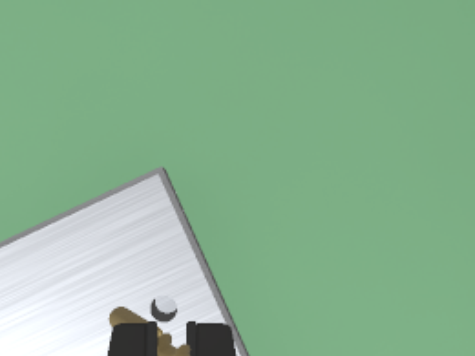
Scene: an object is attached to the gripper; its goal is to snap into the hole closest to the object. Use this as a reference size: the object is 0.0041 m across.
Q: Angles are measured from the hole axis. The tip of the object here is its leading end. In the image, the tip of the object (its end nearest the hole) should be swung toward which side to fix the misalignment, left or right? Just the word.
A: right
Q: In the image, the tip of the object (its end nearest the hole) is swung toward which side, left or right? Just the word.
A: left
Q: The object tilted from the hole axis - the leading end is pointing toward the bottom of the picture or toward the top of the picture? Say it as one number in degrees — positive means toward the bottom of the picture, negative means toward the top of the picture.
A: 0
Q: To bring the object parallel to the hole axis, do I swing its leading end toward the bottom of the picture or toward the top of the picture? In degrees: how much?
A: 0°
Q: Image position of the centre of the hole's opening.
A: (163, 308)
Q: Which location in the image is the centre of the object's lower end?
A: (120, 318)
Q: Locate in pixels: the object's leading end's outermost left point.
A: (111, 318)
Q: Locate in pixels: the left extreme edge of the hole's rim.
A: (150, 308)
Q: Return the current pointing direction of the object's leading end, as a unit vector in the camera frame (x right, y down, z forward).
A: [-0.24, -0.17, 0.96]
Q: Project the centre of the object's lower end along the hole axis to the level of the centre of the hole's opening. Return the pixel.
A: (126, 311)
